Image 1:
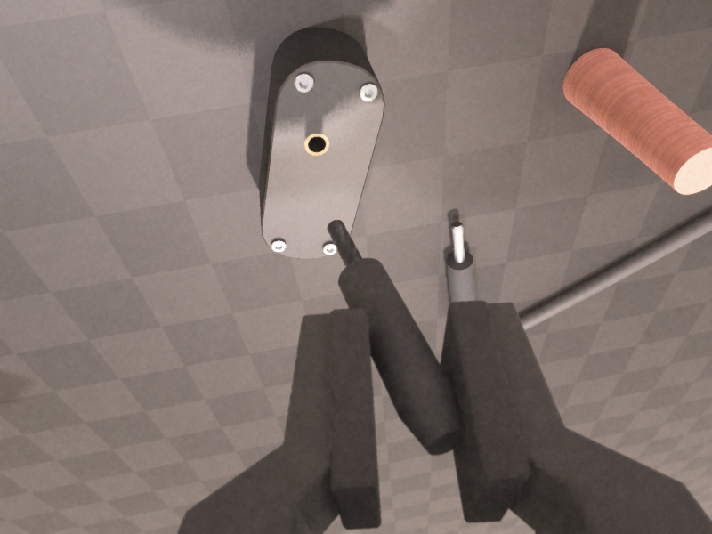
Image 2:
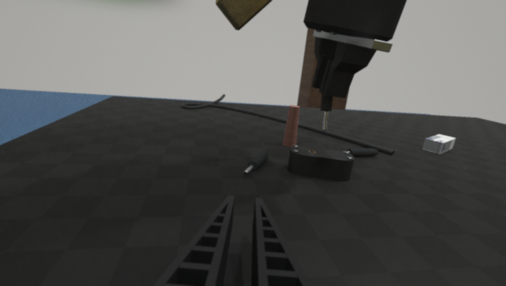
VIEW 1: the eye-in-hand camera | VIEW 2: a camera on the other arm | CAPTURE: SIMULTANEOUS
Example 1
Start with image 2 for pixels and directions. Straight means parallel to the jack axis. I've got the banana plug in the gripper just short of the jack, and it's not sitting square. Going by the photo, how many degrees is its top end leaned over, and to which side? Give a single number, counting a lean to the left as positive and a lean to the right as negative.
5.0°
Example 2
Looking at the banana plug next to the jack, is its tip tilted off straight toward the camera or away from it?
Its tip is tilted off toward the camera.
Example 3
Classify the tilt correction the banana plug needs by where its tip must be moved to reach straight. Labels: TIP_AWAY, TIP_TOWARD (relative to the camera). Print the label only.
TIP_AWAY
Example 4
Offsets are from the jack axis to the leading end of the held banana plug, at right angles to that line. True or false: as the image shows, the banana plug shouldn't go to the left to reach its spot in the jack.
False
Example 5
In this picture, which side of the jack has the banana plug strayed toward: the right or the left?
It has strayed toward the right.
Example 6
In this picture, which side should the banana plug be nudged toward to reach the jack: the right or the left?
It should be nudged toward the left.
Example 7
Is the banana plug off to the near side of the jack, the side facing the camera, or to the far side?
far
